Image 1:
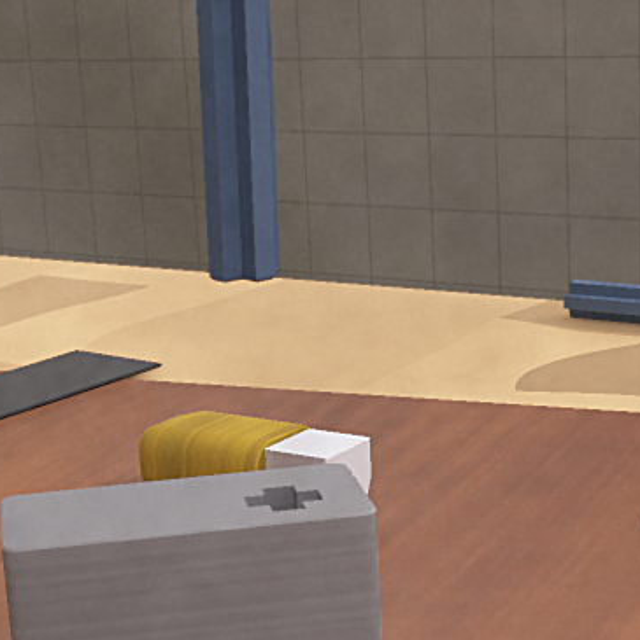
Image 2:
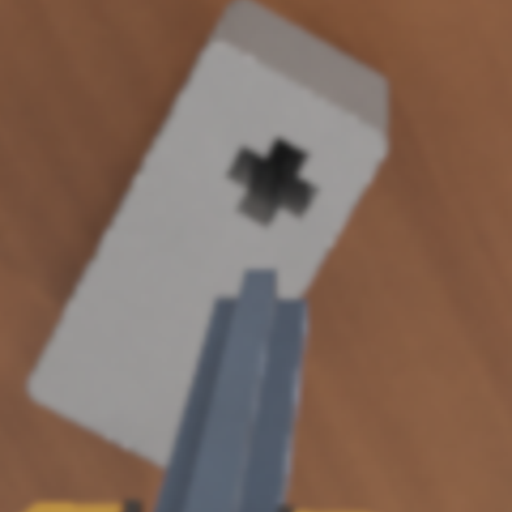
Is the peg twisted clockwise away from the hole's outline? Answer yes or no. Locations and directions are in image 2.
No
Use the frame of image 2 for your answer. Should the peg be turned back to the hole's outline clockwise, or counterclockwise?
clockwise
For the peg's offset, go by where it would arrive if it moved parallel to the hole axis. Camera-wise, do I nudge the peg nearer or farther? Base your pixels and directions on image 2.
nearer
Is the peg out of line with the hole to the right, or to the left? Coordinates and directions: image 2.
right
